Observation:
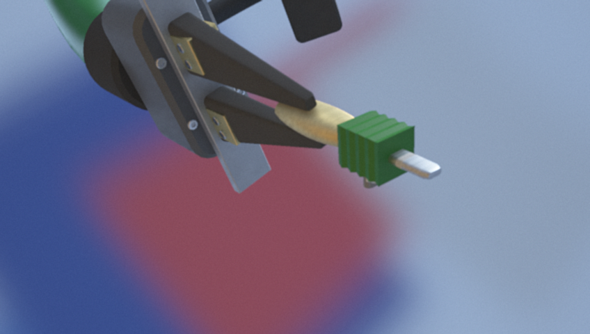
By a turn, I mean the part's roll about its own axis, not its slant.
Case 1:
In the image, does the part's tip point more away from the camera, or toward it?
toward

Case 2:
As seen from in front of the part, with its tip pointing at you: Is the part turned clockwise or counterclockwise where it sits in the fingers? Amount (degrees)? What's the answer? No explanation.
clockwise, 15°

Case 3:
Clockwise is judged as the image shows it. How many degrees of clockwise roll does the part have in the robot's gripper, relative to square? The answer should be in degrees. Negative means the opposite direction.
+15

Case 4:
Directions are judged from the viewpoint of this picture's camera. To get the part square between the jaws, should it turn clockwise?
no

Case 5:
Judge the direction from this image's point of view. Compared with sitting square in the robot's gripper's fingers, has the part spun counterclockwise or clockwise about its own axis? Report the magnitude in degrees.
clockwise, 15°
